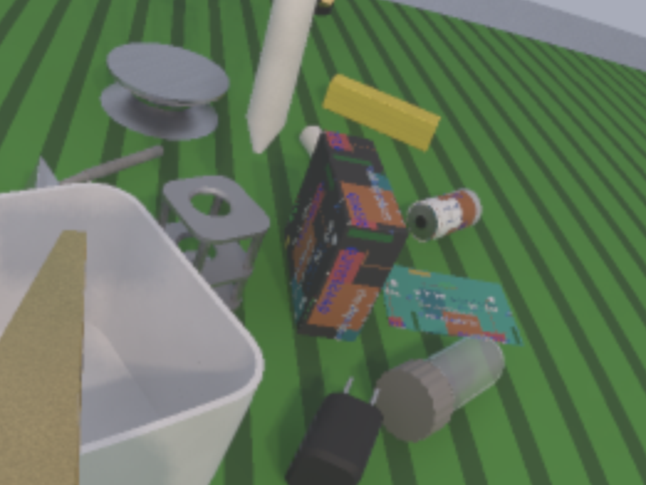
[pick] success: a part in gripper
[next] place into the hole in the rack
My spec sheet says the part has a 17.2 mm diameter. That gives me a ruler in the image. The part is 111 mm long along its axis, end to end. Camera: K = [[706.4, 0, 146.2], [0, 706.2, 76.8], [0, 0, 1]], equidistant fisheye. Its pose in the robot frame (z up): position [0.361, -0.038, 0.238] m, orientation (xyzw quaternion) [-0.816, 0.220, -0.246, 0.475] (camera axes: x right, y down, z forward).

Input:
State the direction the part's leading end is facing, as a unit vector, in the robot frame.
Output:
[0.00, -0.06, -1.00]

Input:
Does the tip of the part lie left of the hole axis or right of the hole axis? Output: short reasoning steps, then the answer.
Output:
Leading end at (257,150), hole at (212,201)
Gap along the axis ≈ 32.1 mm
Pushed straight in, it lands at (239,207)
Its miss has a component of 27.7 px right
Scale that way ≈ 2.13 px/mm
Offset = 27.7 / 2.13 = 13.0 mm
Answer: Right

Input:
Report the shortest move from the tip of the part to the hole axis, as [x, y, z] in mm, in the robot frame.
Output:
[-9.3, 9.2, 0.0]

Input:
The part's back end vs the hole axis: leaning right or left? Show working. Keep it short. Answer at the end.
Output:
Leading end at (257,150)
50 mm back along its center line: (283,47)
If it were straight, that would be at (288,49)
The difference has a component of 5.5 px left
At about 2.39 px/mm, that's 5.5 / 2.39 = 2.3 mm
Its back end leans asin(2.3 / 50) = 3° that way, so its leading end points right
Answer: Left

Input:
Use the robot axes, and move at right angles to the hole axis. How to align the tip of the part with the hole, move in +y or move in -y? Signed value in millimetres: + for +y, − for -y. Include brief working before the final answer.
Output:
Move right ≈ -13.0 mm, along [0.61, -0.79, 0.00]
Move away from the camera ≈ -1.8 mm, along [0.79, 0.61, 0.00]
y: -13.0 × -0.79 + -1.8 × 0.61 = 9.2 mm
Answer: 9.2

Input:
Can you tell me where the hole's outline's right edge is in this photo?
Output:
(232,208)

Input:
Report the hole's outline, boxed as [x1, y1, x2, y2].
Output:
[191, 189, 232, 214]

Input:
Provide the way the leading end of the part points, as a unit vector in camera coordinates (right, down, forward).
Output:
[-0.16, 0.91, 0.39]
